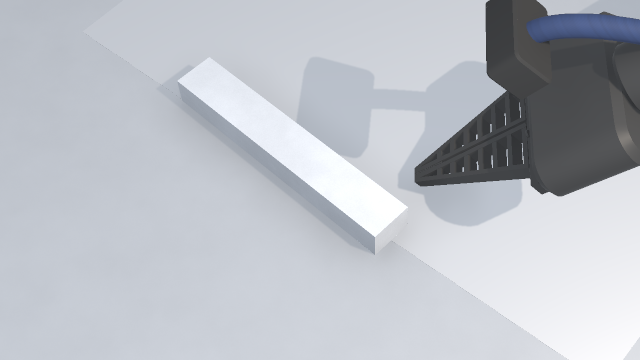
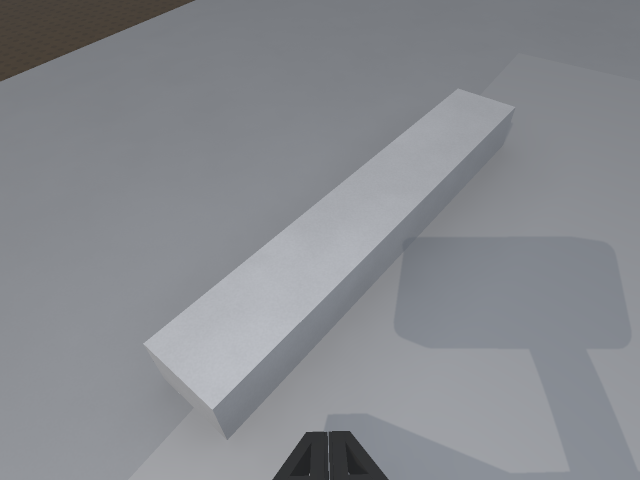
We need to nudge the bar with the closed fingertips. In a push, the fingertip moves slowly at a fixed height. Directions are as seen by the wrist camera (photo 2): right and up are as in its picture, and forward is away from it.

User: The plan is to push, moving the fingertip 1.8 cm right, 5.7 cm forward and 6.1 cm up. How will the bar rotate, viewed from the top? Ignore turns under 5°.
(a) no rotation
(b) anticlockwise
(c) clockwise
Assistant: c

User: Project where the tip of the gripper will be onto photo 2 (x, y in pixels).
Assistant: [369, 229]
